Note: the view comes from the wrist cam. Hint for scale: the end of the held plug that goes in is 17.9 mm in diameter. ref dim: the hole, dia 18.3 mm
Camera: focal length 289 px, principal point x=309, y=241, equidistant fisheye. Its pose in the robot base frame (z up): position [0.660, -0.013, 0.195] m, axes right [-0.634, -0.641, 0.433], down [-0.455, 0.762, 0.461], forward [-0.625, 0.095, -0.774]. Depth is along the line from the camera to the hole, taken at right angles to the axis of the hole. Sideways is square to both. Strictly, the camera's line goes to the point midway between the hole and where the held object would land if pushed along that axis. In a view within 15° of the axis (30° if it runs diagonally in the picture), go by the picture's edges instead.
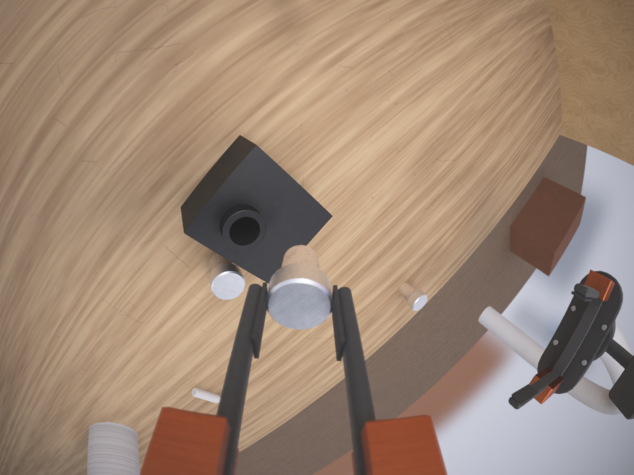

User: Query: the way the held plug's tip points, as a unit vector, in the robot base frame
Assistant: [-0.34, -0.26, -0.90]
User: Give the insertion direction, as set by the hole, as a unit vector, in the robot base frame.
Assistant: [0.00, 0.00, -1.00]
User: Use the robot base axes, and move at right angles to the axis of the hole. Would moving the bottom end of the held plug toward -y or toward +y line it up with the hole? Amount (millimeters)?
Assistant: +y, 12.3 mm
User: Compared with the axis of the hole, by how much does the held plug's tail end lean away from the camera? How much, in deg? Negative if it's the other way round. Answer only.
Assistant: -15
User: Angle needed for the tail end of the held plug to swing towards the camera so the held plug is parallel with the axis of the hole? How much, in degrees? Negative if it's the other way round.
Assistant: -15
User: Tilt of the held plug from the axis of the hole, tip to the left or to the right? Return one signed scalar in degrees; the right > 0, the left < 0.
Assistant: 21
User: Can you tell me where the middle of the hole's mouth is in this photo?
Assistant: x=244, y=231
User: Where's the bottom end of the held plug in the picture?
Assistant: x=300, y=260
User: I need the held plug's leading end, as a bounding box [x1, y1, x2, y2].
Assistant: [283, 245, 318, 274]
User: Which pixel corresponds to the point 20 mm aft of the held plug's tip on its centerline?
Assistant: x=300, y=285
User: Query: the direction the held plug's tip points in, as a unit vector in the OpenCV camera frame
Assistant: [-0.01, -0.46, 0.89]
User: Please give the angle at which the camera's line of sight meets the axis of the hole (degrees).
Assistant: 30°
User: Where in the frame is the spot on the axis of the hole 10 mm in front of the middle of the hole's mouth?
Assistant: x=249, y=239
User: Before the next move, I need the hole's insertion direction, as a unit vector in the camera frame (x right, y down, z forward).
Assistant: [-0.43, -0.46, 0.77]
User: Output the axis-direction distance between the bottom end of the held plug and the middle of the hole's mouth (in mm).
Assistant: 41.4 mm
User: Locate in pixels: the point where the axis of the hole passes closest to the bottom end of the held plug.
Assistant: x=268, y=271
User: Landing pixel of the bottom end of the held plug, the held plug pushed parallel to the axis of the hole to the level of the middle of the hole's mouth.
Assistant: x=271, y=224
